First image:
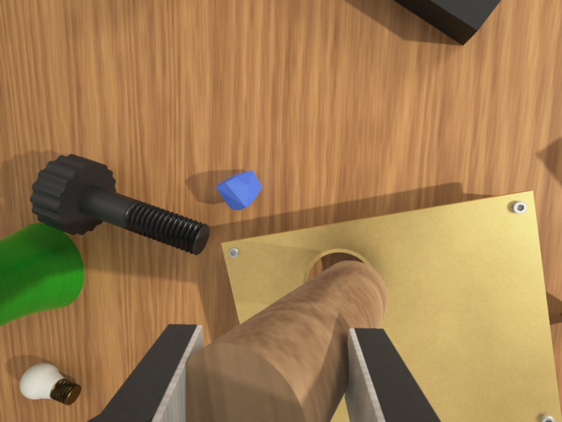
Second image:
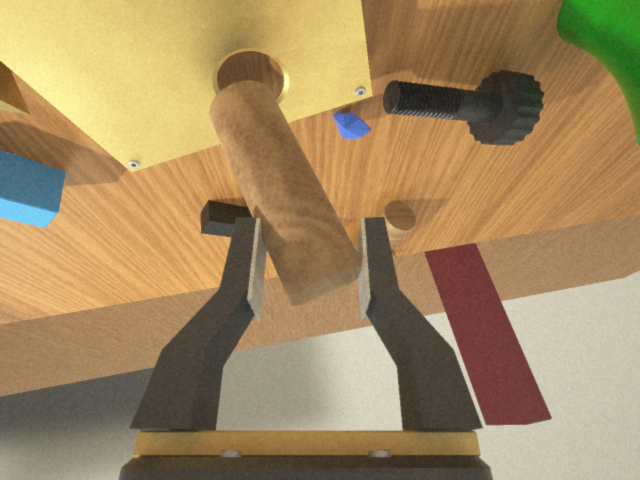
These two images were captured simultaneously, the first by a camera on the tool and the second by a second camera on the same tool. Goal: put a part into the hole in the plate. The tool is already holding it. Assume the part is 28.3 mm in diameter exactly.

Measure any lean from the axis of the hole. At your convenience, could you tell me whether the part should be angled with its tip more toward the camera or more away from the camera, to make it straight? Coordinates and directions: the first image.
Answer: Toward
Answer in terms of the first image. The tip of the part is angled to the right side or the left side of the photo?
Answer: It is angled to the right side.
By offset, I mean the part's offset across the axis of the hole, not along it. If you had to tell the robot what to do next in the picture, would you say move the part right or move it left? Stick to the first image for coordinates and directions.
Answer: I'd say move it left.
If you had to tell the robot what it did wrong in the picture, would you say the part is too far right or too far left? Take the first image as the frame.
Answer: I'd say it's too far right.
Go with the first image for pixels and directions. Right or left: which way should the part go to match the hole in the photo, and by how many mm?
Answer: Left, 5.3 mm
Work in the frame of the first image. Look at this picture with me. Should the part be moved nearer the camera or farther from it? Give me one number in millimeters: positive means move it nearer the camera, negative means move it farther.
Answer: -1.1 mm
